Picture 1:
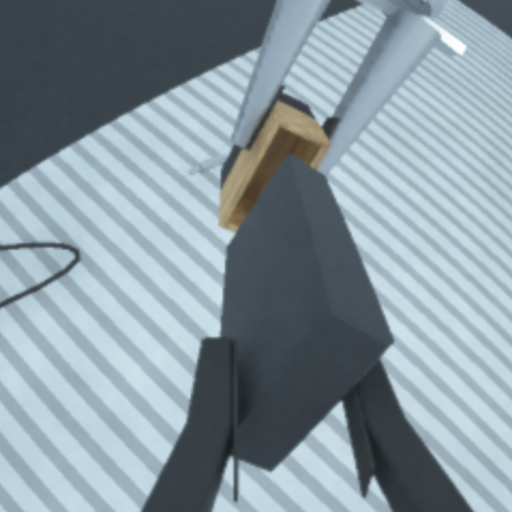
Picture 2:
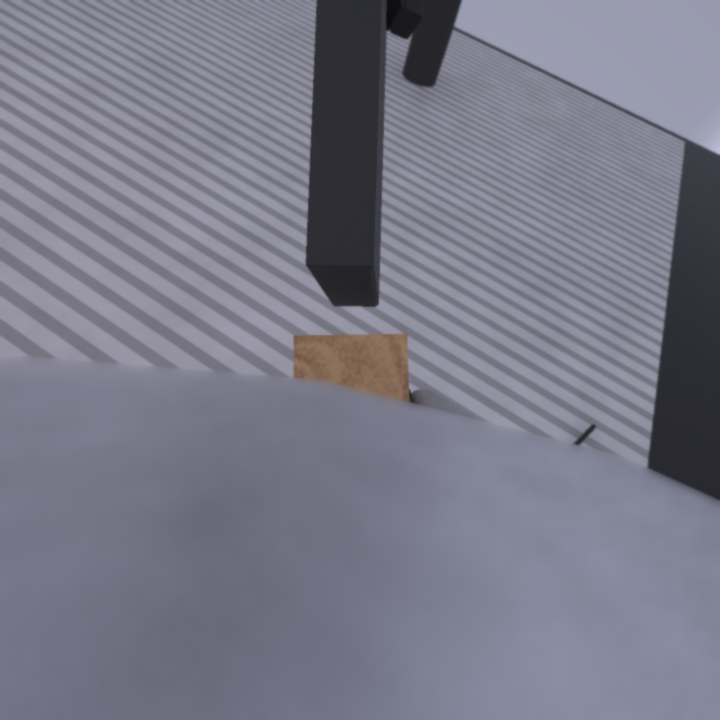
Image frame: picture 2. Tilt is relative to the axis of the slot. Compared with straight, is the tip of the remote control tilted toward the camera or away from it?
The tip is tilted 2° away from the camera.

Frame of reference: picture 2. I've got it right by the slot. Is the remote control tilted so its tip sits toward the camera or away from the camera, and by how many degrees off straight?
Tip away from the camera, 2°

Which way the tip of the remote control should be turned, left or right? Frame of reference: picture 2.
It should be turned to the right.

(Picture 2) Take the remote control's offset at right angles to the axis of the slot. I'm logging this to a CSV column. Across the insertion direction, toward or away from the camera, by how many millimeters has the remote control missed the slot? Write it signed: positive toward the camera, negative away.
-3
